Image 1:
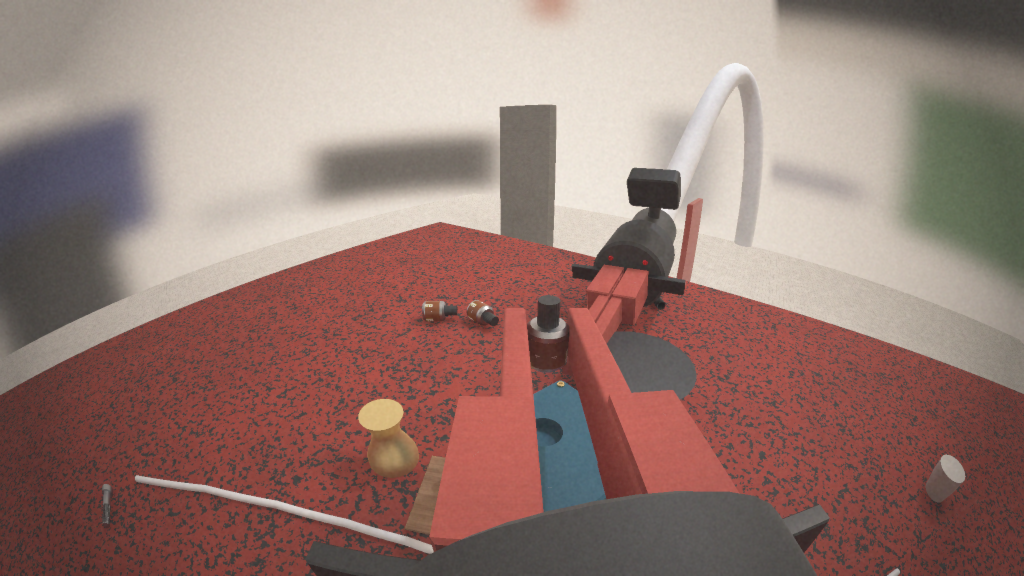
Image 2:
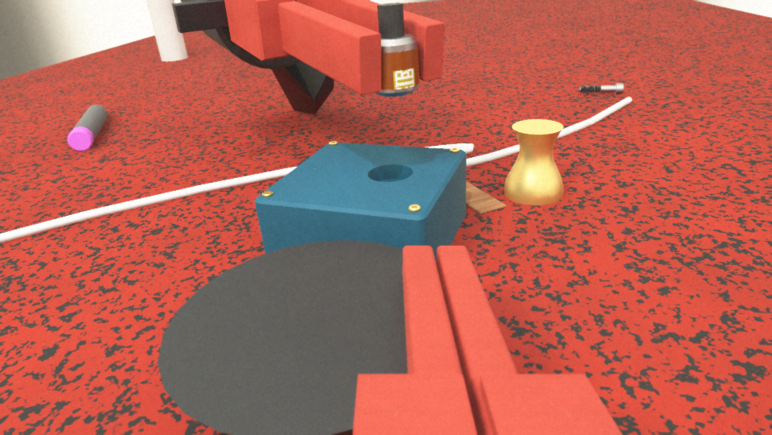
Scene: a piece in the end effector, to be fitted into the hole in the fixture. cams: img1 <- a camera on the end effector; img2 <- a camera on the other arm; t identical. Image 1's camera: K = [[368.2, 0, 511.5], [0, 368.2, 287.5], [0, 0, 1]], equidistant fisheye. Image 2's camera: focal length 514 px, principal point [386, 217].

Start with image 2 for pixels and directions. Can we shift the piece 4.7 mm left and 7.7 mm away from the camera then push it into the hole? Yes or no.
Yes. It's already straight, so go ahead.
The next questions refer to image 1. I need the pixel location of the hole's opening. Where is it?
[543, 431]
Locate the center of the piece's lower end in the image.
[545, 362]
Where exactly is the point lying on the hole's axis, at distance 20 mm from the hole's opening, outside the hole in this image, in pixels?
[545, 404]
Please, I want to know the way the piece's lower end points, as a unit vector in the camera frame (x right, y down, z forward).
[0.00, 0.91, 0.41]
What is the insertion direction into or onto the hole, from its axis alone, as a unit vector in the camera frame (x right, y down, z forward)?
[0.00, 0.91, 0.41]
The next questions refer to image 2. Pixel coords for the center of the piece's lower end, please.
[395, 91]
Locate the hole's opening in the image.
[390, 172]
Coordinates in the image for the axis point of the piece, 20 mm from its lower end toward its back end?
[392, 41]
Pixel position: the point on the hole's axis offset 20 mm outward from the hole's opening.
[387, 131]
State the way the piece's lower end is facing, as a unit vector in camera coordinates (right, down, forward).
[0.07, 0.89, 0.46]
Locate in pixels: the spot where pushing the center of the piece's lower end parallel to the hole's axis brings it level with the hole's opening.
[400, 178]
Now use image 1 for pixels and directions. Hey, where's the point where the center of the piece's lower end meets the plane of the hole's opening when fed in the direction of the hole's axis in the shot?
[542, 419]
